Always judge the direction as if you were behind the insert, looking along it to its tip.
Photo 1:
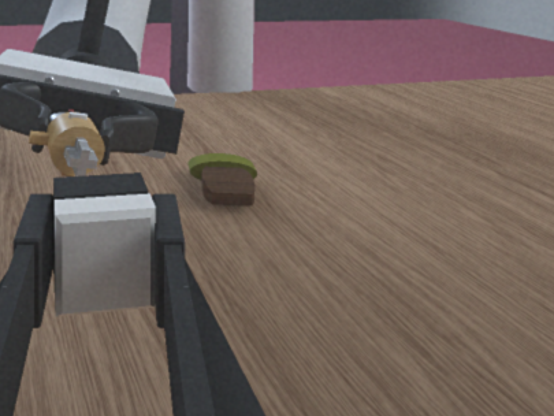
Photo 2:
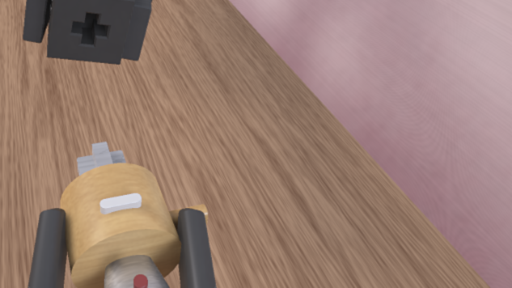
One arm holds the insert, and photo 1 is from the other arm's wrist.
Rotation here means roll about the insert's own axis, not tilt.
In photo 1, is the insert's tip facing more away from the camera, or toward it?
toward

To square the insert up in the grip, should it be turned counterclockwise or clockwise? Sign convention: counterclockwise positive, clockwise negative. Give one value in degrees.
-0.3

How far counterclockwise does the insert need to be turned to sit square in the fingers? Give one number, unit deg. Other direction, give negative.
-0.3
